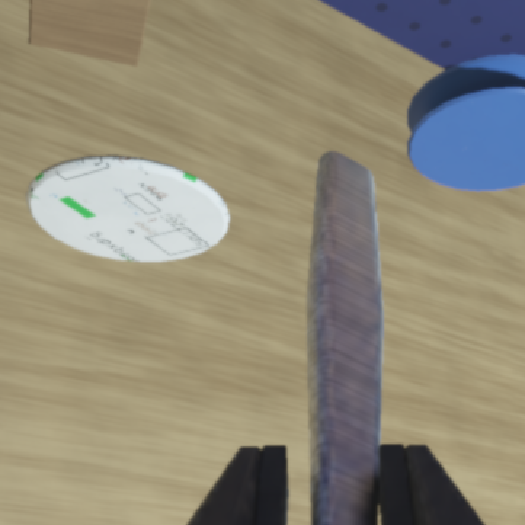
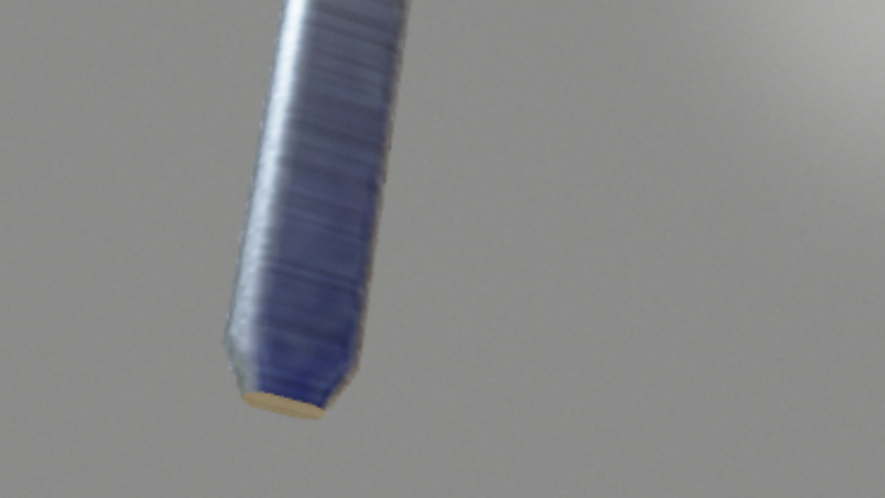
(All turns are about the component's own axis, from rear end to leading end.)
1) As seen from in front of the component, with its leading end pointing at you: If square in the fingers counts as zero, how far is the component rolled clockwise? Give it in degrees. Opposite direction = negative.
-30

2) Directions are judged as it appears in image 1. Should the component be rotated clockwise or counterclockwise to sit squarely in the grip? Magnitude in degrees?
30° counterclockwise
